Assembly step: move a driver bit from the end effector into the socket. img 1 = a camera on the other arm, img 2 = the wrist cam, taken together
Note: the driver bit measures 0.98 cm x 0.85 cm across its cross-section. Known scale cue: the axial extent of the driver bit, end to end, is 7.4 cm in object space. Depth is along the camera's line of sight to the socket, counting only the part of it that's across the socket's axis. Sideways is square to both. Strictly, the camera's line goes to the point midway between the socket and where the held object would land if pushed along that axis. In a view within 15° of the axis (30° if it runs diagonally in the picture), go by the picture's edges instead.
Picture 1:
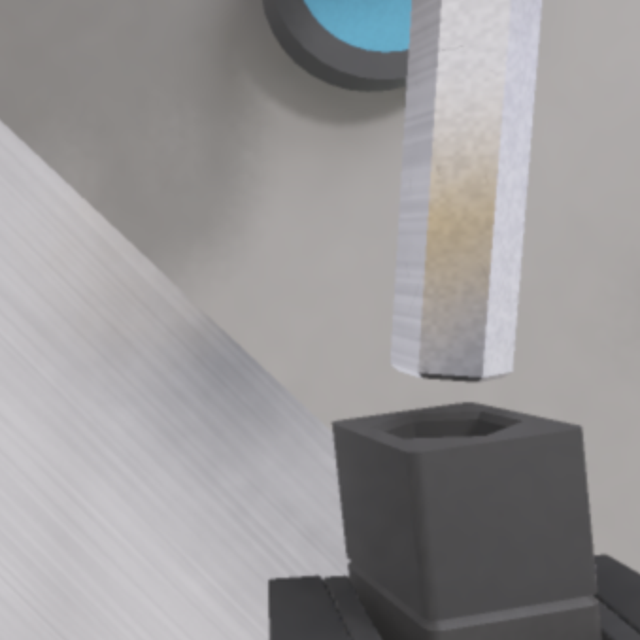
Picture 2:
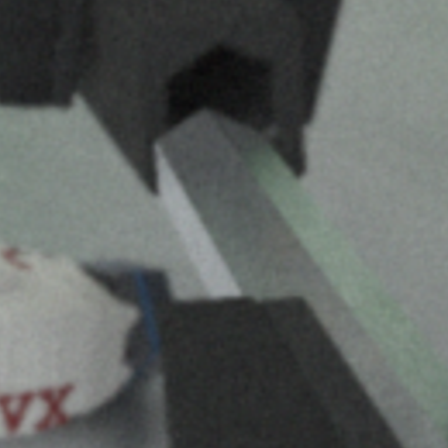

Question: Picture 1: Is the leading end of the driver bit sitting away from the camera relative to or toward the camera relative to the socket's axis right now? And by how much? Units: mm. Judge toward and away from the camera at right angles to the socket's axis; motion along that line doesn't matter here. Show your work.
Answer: Picture 1: leading end at (449, 374), socket at (444, 424)
Picture 2: leading end at (207, 162), socket at (223, 104)
Let g be the gap along the axis, d the offset away from picture 1's camera, and s the offset to the right in picture 1
s ≈ 0.8 mm
In picture 1 it looks 4.4 mm out along the axis: 0.98 g + 0.2 d = 4.4
In picture 2 it looks -4.4 mm across the axis (right is positive): -0.93 d - 0.38 s = -4.4
Solving: g = 3.6 mm, d = 4.4 mm
So: 4.4 mm away
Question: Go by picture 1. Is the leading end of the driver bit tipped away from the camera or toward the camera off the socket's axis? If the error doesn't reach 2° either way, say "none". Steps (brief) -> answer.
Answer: If it were straight, the driver bit would be seen about 82° from end-on
It's seen about 81° from end-on
Its back end leans 82 - 81 = 1° toward the camera, so its leading end points away from the camera
So: none
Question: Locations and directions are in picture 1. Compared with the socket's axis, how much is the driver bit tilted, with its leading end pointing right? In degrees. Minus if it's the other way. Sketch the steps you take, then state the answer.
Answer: Leading end at (449, 374)
30 mm back along its center line: (473, 21)
If it were straight, that would be at (414, 32)
The difference has a component of 60.0 px right
At about 13.19 px/mm, that's 60.0 / 13.19 = 4.5 mm
Its back end leans asin(4.5 / 30) = 9° that way, so its leading end points left
So: -9
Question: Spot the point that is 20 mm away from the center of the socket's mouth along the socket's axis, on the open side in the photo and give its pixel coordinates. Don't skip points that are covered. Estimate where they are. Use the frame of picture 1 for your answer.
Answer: (419, 187)
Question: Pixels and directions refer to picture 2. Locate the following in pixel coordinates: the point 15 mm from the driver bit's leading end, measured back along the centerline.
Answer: (253, 232)
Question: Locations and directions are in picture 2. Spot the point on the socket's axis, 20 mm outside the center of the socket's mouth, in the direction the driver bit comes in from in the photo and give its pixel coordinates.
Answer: (325, 206)
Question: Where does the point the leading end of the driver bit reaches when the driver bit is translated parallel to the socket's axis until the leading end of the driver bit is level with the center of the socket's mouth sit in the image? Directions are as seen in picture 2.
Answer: (193, 145)
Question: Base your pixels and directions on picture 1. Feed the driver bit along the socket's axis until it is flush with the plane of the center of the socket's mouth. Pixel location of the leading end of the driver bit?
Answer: (453, 413)
